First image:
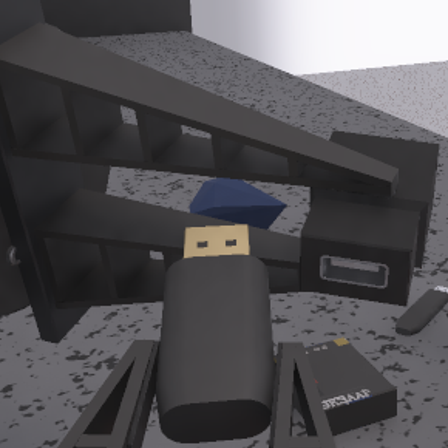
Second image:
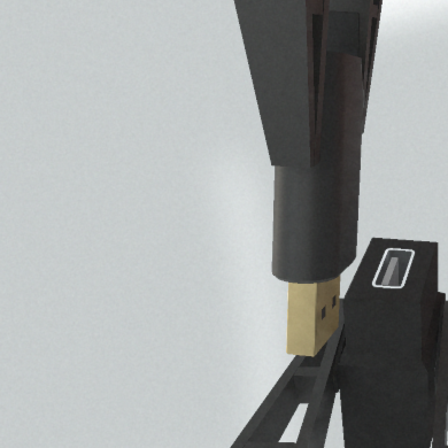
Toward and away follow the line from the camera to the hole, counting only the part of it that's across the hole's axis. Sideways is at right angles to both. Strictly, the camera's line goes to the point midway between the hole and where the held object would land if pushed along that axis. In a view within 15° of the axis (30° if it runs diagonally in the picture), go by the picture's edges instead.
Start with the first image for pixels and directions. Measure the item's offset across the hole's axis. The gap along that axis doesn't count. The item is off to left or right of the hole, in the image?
Left
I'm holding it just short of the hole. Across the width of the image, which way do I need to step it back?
To the right.
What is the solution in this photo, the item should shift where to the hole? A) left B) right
B
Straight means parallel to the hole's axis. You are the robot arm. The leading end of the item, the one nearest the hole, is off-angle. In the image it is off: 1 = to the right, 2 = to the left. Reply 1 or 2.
2
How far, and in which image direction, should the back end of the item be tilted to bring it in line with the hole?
18° to the left
